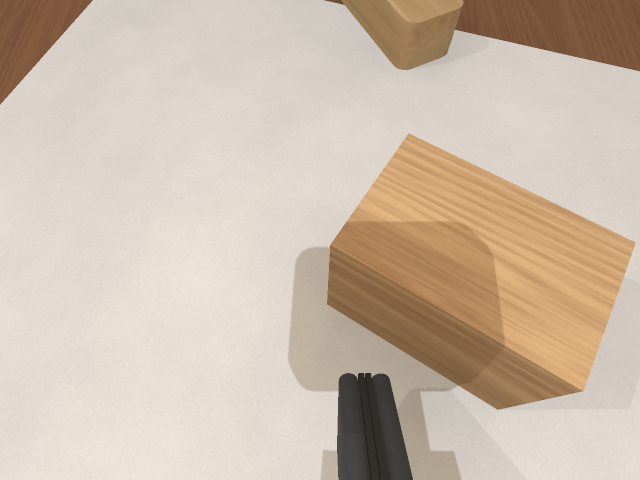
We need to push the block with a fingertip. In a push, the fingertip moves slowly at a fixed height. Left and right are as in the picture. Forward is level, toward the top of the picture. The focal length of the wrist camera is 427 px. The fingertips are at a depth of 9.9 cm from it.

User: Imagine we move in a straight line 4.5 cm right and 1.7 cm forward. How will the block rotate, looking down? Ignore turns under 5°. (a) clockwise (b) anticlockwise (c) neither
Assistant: b
